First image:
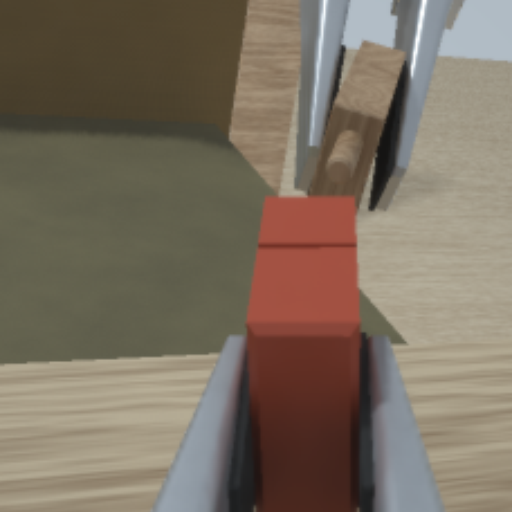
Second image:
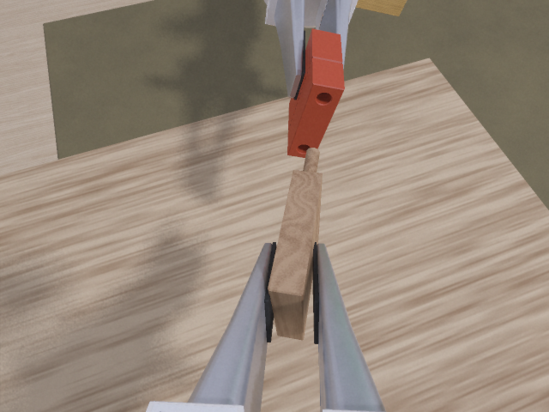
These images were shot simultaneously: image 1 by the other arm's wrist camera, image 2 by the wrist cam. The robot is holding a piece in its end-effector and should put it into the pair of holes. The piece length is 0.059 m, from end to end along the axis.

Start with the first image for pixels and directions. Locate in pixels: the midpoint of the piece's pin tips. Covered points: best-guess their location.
(316, 249)

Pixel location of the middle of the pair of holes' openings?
(312, 327)

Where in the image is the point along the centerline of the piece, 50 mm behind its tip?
(353, 149)

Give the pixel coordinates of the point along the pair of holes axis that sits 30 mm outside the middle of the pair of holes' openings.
(315, 240)

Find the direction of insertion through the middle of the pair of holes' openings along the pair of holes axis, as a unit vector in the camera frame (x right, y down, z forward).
[-0.04, 0.44, -0.89]

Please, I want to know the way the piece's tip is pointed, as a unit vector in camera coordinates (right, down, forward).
[-0.19, 0.44, -0.88]

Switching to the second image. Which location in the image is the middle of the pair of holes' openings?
(313, 126)

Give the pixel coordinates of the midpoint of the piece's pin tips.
(312, 178)

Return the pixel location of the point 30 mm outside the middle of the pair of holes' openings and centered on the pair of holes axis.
(313, 181)

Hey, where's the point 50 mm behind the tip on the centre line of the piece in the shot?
(292, 293)

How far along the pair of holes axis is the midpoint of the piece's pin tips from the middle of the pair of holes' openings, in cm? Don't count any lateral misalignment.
2.79 cm

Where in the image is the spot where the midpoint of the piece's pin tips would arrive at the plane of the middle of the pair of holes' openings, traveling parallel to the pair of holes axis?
(312, 127)

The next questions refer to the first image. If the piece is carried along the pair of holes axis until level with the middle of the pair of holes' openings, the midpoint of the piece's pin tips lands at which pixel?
(313, 331)

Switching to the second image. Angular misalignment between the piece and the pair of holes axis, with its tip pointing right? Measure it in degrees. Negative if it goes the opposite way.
8

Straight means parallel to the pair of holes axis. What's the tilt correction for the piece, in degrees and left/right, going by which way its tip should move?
8° left

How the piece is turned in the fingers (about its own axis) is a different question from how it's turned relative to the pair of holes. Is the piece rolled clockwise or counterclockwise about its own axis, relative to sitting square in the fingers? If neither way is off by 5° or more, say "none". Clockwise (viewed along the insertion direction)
none

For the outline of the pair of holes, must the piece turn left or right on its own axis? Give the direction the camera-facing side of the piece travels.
Right

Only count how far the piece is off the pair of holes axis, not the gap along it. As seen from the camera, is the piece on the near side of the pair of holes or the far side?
far

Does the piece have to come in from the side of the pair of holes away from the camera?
Yes

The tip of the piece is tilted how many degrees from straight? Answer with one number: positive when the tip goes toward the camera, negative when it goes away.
-2°

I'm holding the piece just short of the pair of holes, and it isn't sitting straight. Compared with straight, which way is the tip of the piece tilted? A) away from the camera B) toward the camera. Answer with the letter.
A

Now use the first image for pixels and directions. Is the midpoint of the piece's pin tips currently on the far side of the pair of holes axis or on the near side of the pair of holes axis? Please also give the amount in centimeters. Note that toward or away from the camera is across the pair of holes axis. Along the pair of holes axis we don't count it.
Far side, 0.08 cm
